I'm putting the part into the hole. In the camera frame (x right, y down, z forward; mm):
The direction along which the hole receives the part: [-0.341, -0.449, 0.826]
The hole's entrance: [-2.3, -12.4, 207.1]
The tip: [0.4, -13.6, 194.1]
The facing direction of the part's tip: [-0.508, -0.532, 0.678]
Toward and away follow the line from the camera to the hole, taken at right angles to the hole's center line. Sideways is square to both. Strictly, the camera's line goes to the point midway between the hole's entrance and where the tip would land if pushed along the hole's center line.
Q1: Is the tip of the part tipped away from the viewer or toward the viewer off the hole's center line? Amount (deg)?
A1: toward, 13 deg

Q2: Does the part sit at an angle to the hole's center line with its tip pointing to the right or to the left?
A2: left

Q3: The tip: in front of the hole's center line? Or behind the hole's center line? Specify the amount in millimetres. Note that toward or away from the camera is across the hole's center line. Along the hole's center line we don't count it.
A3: in front, 7 mm
